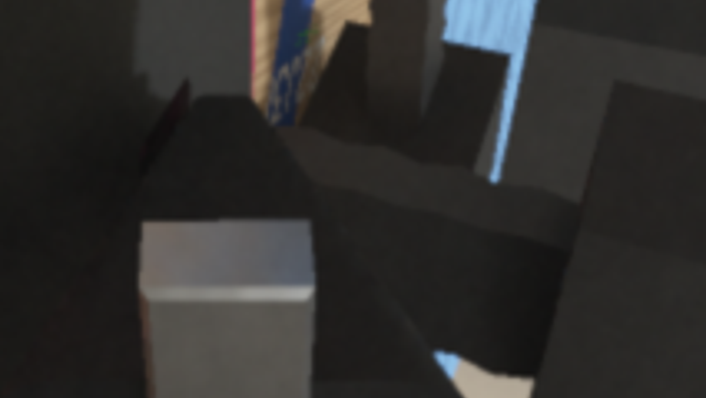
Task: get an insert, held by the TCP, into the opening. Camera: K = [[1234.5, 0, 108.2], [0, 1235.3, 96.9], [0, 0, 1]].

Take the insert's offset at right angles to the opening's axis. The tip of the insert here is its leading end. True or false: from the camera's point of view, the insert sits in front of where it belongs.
True

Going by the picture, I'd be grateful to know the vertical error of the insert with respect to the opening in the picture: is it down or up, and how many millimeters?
Down, 3 mm
